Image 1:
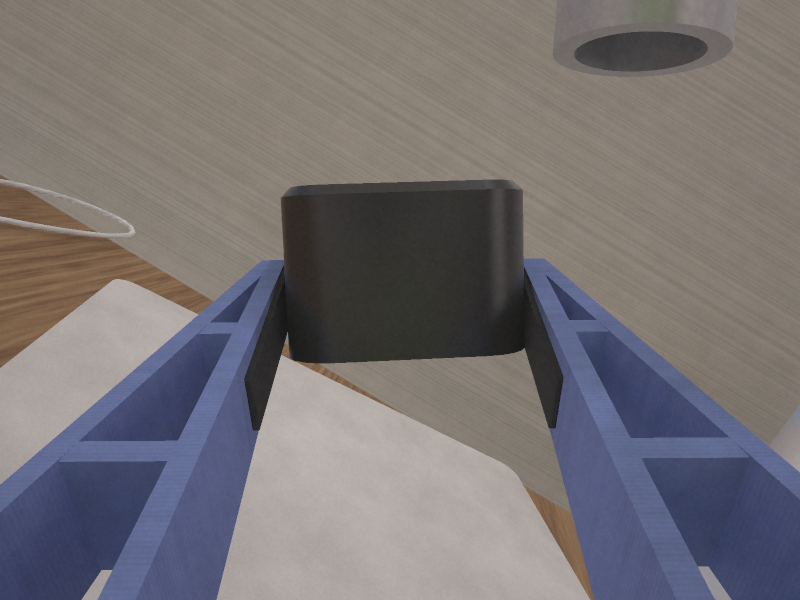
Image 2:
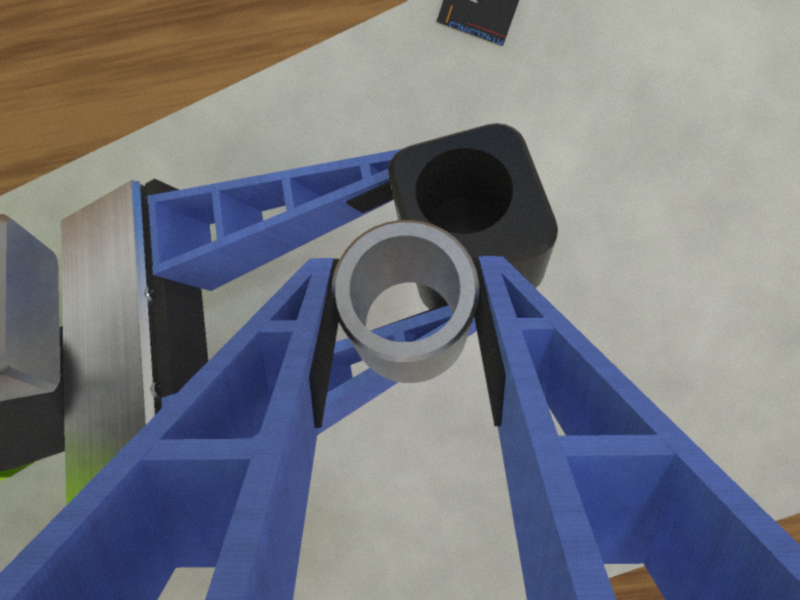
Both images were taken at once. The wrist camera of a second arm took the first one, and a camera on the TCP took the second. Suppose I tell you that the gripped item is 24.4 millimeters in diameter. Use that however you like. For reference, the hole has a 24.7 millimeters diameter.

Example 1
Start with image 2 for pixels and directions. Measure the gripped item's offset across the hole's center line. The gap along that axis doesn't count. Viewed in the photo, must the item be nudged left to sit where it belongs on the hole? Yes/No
No
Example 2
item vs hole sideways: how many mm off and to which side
14.8 mm, left
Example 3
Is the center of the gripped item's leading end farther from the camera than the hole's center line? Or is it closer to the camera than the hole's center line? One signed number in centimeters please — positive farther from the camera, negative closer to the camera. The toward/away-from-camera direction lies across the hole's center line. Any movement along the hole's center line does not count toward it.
-4.00
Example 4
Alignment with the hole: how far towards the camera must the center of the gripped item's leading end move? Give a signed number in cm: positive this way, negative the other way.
-4.00
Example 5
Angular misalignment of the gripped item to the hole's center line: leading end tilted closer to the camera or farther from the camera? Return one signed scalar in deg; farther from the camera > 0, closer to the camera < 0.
5.3
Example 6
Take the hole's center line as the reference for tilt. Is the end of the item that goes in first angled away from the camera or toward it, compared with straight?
away
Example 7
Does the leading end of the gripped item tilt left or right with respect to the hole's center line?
left
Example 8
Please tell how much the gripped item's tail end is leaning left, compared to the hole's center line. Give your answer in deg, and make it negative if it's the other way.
-2.5
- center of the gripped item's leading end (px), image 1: (638, 53)
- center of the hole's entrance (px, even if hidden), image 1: (387, 188)
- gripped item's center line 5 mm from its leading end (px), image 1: (641, 17)
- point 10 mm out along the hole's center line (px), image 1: (385, 132)
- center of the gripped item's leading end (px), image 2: (409, 324)
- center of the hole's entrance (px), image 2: (463, 189)
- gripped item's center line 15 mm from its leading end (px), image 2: (407, 307)
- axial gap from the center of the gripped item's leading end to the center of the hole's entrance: 1.69 cm
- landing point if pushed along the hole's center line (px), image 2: (415, 346)
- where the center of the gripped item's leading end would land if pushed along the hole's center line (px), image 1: (637, 171)
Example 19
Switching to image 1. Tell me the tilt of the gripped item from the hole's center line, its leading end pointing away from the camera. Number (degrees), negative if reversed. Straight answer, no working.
-2.6
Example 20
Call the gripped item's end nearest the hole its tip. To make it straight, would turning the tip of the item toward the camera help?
No
